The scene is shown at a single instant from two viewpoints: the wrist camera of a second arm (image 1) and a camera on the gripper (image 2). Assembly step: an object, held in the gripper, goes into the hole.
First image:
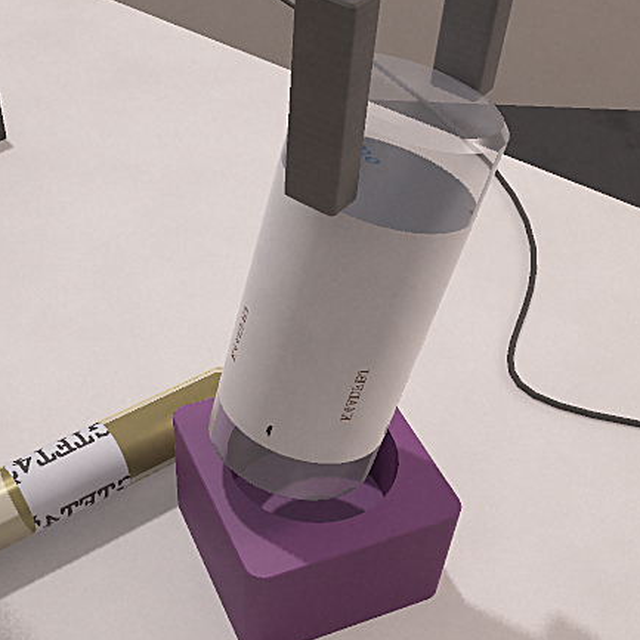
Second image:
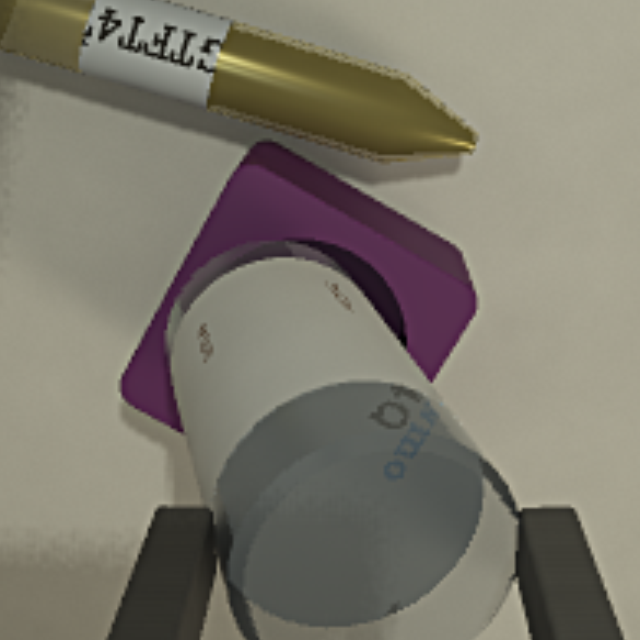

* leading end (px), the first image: x=288, y=446
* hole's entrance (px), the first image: x=312, y=453
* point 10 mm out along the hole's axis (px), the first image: x=315, y=429
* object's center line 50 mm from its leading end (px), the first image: x=344, y=284
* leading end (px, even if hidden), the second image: x=266, y=336
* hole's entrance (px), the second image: x=300, y=342
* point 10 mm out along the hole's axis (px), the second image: x=298, y=357
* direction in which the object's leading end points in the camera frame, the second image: [-0.26, -0.33, 0.91]
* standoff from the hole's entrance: 6.6 mm
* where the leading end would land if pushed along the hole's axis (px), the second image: x=269, y=327
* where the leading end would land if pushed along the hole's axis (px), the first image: x=287, y=463

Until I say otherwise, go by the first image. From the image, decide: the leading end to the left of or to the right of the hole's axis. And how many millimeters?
left, 6.5 mm

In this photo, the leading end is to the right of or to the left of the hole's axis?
left

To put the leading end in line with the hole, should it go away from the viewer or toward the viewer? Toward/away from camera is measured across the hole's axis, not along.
away

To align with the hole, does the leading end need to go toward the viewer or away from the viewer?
away

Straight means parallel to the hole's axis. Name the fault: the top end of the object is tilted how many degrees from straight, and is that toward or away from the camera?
10 degrees away from the camera

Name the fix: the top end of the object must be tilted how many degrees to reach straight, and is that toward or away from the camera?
10 degrees toward the camera
